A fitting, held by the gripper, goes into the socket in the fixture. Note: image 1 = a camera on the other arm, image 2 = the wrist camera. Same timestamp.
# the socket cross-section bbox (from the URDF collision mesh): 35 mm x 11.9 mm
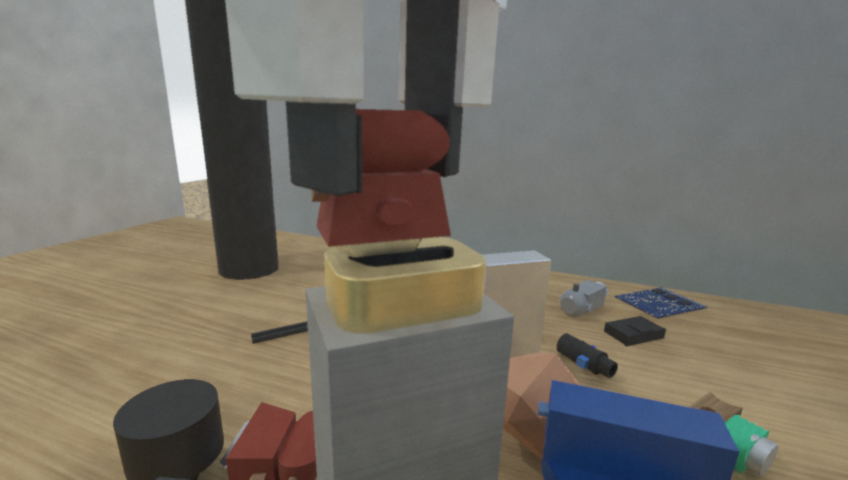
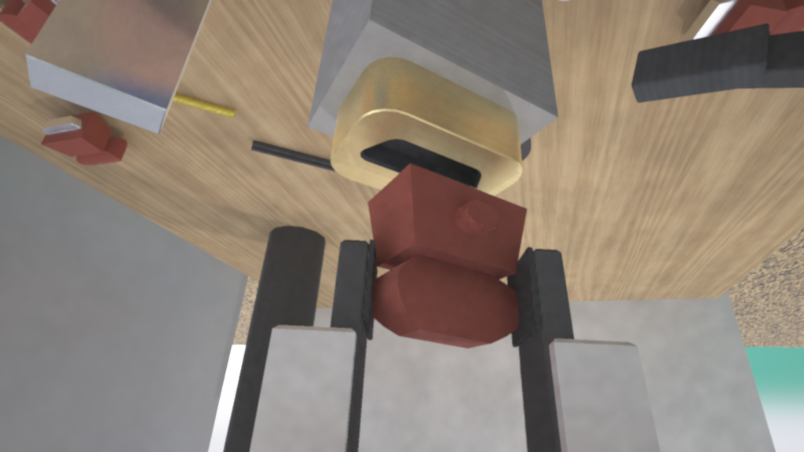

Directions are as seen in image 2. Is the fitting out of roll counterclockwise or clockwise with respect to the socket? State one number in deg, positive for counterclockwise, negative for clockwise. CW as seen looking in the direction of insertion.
-1

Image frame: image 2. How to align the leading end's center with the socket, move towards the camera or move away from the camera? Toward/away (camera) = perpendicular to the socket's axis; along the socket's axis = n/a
Towards

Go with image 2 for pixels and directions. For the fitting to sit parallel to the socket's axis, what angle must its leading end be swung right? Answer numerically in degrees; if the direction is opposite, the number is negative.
0

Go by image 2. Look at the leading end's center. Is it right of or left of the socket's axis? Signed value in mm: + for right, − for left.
5

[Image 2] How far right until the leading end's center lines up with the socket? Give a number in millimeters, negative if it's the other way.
-5

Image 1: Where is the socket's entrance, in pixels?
(406, 256)

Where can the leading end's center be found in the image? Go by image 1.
(382, 250)

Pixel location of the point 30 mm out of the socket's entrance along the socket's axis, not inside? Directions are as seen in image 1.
(408, 161)

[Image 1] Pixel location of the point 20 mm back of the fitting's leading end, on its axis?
(381, 188)

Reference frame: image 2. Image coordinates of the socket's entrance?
(428, 167)

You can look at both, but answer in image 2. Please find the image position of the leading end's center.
(446, 185)

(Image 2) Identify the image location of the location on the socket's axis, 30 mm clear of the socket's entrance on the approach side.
(424, 271)

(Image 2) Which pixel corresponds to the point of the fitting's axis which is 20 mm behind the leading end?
(446, 251)

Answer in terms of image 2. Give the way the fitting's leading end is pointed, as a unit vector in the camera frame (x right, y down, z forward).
[0.06, -0.89, 0.44]

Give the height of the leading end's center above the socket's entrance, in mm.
2

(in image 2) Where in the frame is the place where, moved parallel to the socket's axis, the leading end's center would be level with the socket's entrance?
(447, 179)

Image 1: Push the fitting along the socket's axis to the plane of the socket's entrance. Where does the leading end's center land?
(382, 256)

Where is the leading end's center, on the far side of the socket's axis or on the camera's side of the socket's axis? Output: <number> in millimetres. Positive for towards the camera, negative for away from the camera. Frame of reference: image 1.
1

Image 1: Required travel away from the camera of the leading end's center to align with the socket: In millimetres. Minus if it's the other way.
1
